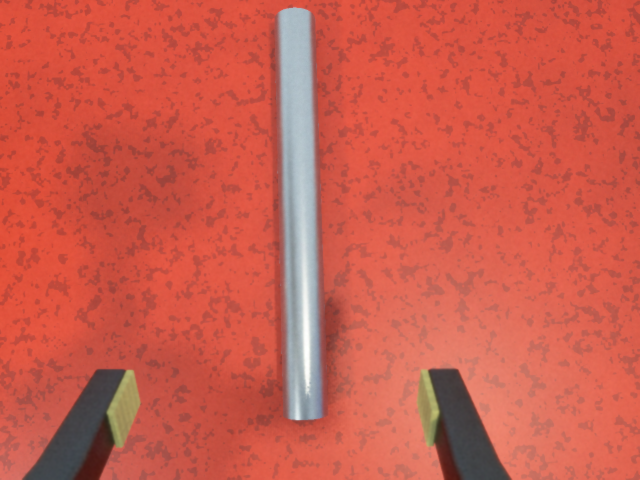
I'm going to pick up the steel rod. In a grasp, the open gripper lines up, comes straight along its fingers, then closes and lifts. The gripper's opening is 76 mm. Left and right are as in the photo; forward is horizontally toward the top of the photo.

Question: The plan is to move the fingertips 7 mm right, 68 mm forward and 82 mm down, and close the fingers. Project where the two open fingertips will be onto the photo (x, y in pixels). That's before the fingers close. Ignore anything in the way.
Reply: [223, 200] and [394, 201]

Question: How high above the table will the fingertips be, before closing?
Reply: 8 mm

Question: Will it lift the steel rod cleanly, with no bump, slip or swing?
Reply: Yes
